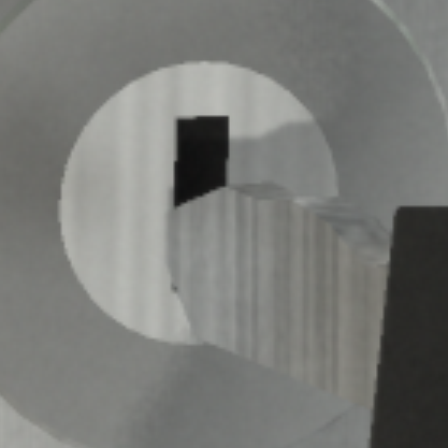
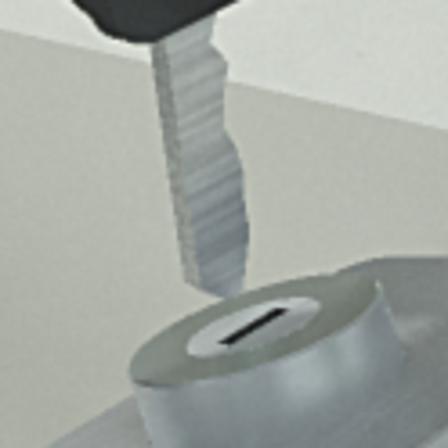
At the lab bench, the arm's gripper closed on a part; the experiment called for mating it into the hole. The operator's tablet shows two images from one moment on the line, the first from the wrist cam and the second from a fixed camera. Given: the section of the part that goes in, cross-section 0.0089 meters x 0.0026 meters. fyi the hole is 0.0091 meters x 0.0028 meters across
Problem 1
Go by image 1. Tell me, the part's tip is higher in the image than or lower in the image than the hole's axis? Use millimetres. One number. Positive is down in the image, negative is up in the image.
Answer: 0.7
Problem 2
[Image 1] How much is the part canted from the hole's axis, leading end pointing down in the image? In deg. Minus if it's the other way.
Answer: 1
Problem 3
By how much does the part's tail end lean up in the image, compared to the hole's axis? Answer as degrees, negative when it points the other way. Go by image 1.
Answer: 1
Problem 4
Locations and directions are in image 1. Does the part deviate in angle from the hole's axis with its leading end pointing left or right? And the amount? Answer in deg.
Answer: left, 15 deg
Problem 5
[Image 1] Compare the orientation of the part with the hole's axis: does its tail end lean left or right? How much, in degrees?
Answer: right, 15 deg
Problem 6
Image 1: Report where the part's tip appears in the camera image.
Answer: (188, 235)
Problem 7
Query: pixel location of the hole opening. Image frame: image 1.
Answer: (200, 203)
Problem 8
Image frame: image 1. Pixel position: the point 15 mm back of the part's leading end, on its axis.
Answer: (341, 289)
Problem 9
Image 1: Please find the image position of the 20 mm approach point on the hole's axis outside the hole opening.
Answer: (302, 287)
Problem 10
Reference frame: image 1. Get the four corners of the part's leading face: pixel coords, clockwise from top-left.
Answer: (166, 211), (211, 207), (211, 259), (166, 264)
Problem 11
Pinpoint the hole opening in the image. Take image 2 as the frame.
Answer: (253, 327)
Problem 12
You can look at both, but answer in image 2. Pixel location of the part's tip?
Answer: (225, 293)
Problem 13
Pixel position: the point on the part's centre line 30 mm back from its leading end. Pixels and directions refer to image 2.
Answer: (188, 34)
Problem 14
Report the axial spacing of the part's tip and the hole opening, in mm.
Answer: 4.3 mm
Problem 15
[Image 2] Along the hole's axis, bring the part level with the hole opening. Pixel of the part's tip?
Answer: (238, 329)
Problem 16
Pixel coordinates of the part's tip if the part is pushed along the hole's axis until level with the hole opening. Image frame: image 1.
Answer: (170, 219)
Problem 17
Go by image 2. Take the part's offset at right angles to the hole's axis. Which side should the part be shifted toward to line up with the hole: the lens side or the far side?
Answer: the lens side
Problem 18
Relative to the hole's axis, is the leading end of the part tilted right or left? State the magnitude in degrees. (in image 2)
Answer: left, 10 deg
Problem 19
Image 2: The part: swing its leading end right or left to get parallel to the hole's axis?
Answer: right
